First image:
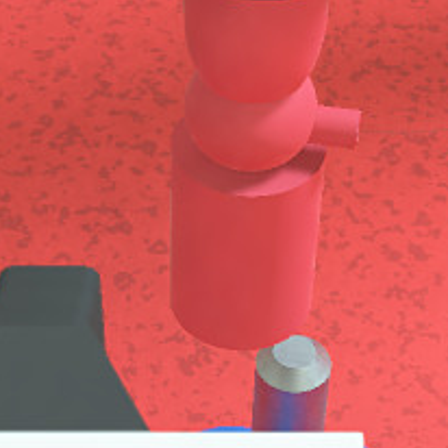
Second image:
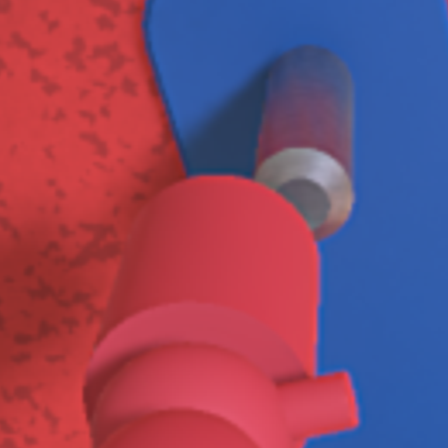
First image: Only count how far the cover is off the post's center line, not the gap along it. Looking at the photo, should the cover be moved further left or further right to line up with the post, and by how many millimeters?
Further right, 7 mm

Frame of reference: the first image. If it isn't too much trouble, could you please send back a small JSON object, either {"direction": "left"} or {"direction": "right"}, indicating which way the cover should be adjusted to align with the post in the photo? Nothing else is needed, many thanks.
{"direction": "right"}

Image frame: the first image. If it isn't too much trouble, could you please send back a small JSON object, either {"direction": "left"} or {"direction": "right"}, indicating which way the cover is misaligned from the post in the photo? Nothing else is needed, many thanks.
{"direction": "left"}
